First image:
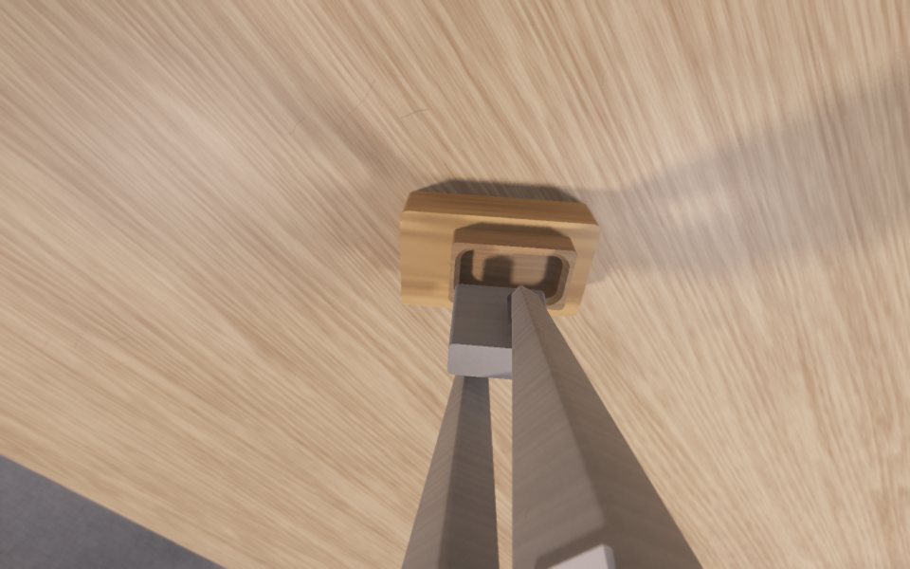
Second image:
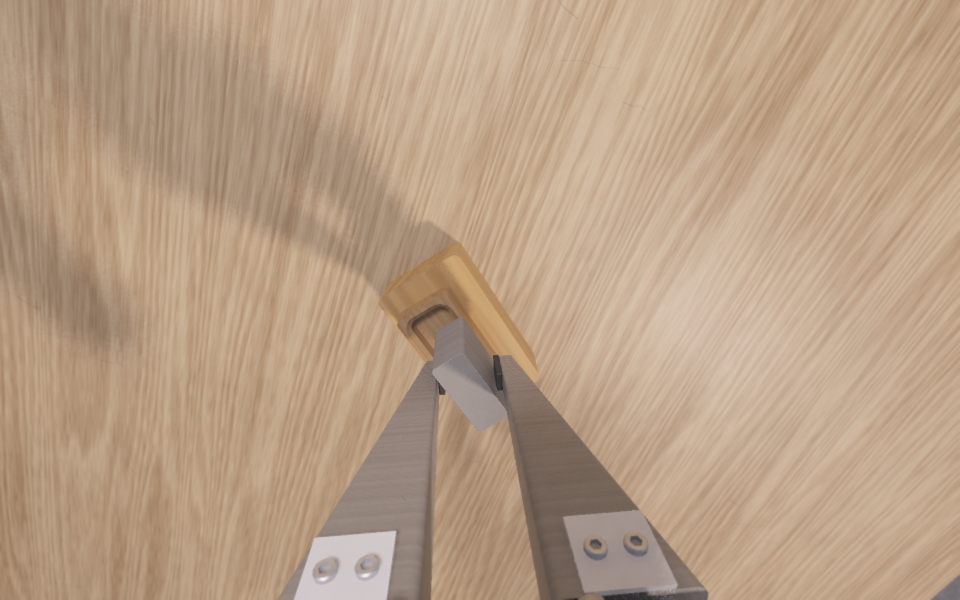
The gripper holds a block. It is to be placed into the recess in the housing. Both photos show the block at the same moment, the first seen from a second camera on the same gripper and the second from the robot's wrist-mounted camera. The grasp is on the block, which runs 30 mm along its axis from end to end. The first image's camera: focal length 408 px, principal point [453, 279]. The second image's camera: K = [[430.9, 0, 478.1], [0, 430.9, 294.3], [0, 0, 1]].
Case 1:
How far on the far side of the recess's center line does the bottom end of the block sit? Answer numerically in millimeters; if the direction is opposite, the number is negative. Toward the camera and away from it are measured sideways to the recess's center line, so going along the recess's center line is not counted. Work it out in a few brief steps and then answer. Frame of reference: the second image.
The second image: leading end at [468, 352], recess at [449, 348]
The first image: leading end at [497, 301], recess at [510, 277]
Let g be the gap along the axis, d the offset away from the second image's camera, and s the offset to the right in the second image
s ≈ 8.4 mm
In the second image it looks 0.8 mm out along the axis: 0.5 g + 0.87 d - 0.04 s = 0.8
In the first image it looks 8.1 mm out along the axis: 0.54 g - 0.65 d + 0.53 s = 8.1
Solving: g = 4.9 mm, d = -1.5 mm
Answer: -1.5

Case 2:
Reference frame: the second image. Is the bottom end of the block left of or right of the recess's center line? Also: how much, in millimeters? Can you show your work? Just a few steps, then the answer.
Leading end at [468, 352], recess at [449, 348]
Gap along the axis ≈ 4.9 mm
Pushed straight in, it lands at [468, 346]
Its miss has a component of 19.3 px right
Scale that way ≈ 2.31 px/mm
Offset = 19.3 / 2.31 = 8.4 mm
Answer: right, 8.4 mm

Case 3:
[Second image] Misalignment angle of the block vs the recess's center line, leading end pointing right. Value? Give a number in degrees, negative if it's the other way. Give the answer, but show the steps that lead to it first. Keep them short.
Leading end at [468, 352]
30 mm back along its center line: [471, 393]
If it were straight, that would be at [466, 395]
The difference has a component of 4.1 px right
At about 2.8 px/mm, that's 4.1 / 2.8 = 1.5 mm
Its tail end leans asin(1.5 / 30) = 3° that way, so its leading end points left
Answer: -3

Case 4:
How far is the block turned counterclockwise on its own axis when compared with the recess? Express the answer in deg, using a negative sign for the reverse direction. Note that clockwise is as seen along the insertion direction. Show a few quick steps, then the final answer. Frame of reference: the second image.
Across its leading end, its midline runs from [455, 360] to [482, 344]
Matched to the recess, that would run from [455, 360] to [482, 344]
So it's rolled about 0°
Answer: 0

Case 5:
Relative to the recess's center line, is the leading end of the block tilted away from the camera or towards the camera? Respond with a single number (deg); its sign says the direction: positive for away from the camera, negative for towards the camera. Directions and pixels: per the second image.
1

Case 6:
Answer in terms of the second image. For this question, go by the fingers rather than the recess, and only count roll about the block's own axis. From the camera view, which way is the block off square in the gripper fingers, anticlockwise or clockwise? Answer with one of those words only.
anticlockwise

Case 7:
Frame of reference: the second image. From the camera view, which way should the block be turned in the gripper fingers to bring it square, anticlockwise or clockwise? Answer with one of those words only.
clockwise
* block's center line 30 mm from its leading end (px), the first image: [499, 363]
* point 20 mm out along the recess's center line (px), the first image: [514, 311]
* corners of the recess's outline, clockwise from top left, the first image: [461, 251], [566, 259], [555, 302], [458, 295]
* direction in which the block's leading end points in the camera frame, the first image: [0.07, -0.58, 0.81]
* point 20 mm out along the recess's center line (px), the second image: [446, 373]
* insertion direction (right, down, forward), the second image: [0.00, -0.38, 0.92]
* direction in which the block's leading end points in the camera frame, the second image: [-0.05, -0.37, 0.93]
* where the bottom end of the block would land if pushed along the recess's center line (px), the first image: [497, 294]
